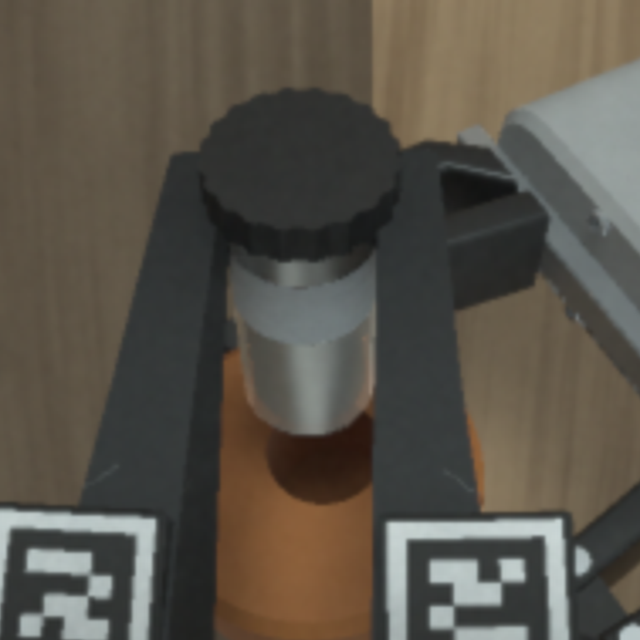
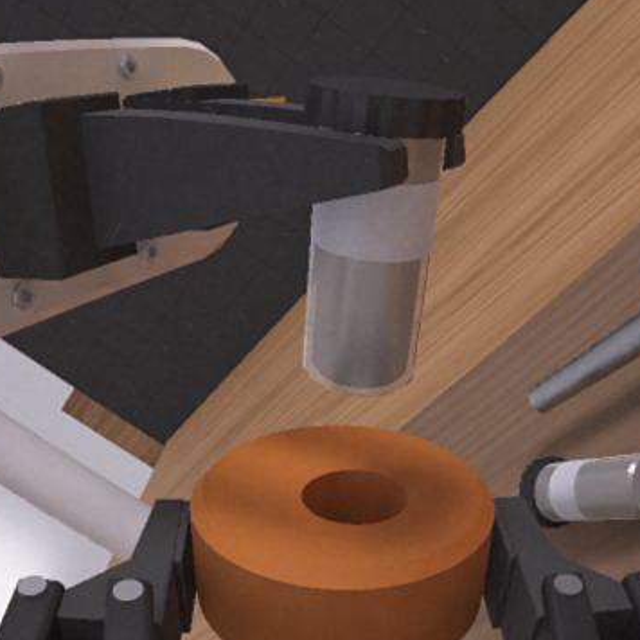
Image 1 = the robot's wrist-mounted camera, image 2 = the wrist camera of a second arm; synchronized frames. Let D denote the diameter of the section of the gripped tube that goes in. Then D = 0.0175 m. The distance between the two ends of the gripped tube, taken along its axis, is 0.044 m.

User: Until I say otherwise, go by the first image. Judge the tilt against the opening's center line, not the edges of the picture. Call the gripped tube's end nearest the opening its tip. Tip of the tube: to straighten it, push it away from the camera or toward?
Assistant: Away
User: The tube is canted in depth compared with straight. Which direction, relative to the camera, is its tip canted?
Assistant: Toward the camera
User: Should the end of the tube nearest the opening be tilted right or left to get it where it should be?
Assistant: right
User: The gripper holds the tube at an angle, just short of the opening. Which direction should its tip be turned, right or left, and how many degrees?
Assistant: Right, 6 degrees
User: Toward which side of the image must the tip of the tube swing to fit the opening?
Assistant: Right
